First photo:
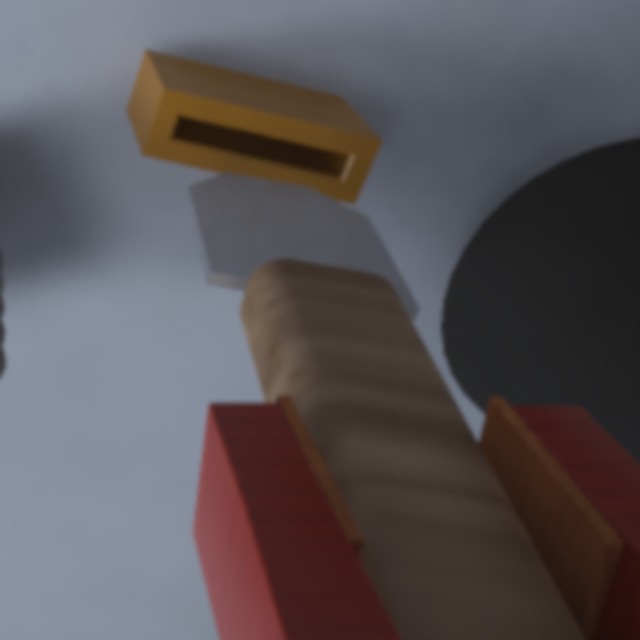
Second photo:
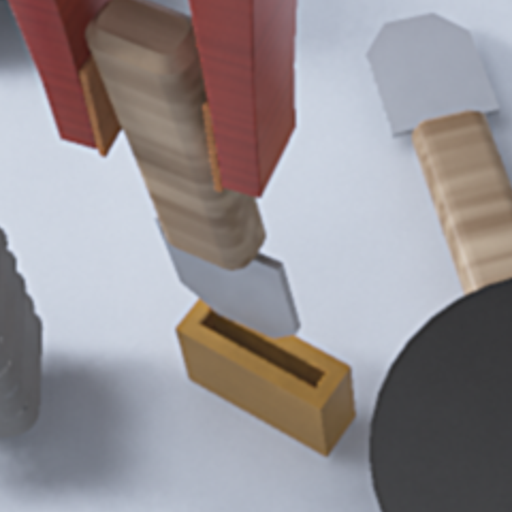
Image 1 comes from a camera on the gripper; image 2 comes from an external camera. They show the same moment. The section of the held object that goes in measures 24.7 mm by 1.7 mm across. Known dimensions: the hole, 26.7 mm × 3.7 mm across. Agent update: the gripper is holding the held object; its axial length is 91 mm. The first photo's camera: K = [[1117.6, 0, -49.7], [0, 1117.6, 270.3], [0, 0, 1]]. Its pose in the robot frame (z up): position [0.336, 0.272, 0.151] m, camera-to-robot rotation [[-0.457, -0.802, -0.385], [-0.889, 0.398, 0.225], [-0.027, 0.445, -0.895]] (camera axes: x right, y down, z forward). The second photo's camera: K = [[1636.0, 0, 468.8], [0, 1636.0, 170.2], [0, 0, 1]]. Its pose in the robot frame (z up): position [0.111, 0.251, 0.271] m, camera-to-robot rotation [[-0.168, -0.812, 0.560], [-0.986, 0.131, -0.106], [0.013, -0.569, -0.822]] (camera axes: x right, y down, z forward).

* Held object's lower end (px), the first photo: (266, 182)
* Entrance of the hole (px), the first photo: (261, 147)
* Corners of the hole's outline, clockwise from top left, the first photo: (179, 116), (351, 156), (342, 179), (171, 139)
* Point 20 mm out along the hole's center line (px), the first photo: (295, 200)
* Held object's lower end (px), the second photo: (247, 324)
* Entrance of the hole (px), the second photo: (262, 347)
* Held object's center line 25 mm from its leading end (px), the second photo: (224, 258)
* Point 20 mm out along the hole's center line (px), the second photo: (252, 294)
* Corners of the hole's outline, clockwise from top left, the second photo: (211, 308), (325, 371), (315, 386), (199, 322)
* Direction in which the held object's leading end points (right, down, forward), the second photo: [0.05, 0.54, 0.84]
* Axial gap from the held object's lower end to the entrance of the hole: 10.3 mm
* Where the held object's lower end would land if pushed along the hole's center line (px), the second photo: (252, 350)
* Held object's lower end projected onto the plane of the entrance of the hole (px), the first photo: (250, 156)
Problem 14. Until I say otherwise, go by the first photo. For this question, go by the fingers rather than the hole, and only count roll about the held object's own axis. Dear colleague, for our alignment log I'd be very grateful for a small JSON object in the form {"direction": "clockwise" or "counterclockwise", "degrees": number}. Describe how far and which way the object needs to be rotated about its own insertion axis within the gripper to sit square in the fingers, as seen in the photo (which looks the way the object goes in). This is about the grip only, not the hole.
{"direction": "counterclockwise", "degrees": 8.4}
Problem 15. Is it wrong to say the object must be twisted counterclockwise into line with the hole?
Yes
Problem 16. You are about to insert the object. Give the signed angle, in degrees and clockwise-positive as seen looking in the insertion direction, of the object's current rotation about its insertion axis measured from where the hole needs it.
-4.0°
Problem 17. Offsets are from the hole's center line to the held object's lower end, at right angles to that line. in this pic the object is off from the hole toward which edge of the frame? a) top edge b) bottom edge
b
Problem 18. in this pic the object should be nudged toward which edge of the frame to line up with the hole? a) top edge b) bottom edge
a
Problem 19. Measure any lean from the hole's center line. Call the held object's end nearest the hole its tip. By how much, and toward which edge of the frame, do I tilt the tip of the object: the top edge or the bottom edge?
3.1° toward the bottom edge
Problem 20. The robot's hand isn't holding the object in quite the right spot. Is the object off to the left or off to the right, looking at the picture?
It's off to the left.
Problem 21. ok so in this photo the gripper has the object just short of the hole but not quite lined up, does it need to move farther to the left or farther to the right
farther to the right
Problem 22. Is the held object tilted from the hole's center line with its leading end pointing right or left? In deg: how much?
Right, 2.5°
